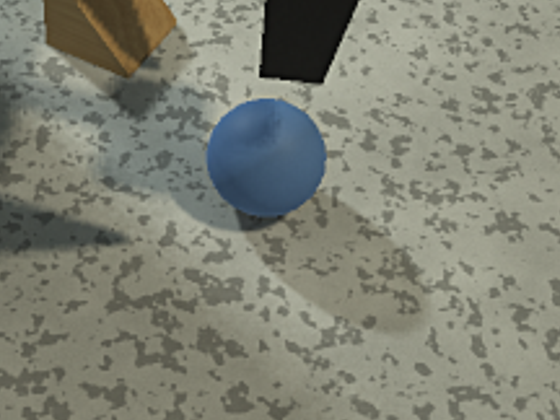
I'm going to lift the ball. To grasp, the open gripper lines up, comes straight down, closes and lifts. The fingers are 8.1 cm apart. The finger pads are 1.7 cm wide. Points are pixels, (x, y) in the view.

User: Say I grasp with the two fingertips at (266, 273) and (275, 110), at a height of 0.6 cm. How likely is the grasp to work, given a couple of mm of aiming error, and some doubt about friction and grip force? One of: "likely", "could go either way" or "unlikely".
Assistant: likely
